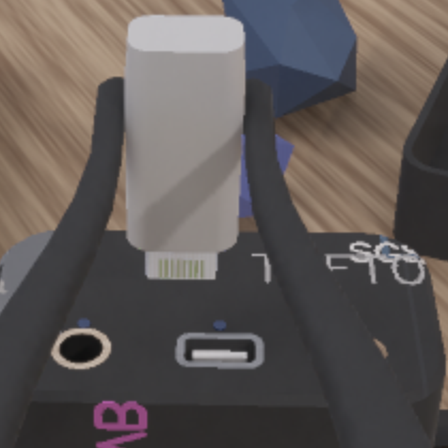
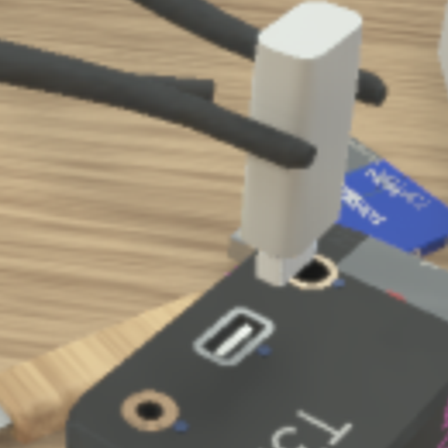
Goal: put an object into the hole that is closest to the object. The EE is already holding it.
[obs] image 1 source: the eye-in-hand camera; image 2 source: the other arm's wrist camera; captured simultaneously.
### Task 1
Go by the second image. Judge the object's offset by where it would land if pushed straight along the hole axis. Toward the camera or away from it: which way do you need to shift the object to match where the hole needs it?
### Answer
Toward
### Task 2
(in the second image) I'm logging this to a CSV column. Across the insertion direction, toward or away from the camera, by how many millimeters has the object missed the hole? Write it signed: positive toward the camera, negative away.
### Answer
-3
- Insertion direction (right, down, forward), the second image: [-0.01, 0.80, 0.61]
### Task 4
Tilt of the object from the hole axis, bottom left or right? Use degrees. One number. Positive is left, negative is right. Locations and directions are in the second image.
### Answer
-1
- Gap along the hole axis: 12 mm
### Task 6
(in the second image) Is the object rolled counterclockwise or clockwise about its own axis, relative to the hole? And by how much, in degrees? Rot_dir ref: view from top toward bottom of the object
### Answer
1 degree counterclockwise
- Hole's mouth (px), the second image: x=234, y=336
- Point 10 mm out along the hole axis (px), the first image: x=220, y=300
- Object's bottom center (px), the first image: x=181, y=270
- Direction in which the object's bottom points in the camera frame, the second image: [0.01, 0.79, 0.61]
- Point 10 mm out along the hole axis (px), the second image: x=239, y=285
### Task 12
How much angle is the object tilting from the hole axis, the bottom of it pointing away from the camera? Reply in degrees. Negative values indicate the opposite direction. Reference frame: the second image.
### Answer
1
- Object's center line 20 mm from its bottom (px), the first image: x=183, y=160
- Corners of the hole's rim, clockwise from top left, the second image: x=199, y=347, x=240, y=311, x=268, y=326, x=227, y=362
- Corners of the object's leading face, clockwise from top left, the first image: x=147, y=260, x=215, y=261, x=215, y=281, x=146, y=279
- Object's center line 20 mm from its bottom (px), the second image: x=297, y=154
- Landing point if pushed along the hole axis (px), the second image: x=277, y=328
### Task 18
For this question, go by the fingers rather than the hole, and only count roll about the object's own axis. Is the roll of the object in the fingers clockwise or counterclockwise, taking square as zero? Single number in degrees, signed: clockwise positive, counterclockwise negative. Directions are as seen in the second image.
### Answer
0
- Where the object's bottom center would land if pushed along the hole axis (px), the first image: x=181, y=331
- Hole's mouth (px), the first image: x=219, y=350
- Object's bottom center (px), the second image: x=285, y=265
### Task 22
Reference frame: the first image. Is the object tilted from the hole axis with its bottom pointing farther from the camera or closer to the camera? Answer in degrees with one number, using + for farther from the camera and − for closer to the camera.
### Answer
0
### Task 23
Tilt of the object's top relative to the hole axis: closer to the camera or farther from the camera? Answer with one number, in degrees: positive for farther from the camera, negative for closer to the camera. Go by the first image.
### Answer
0
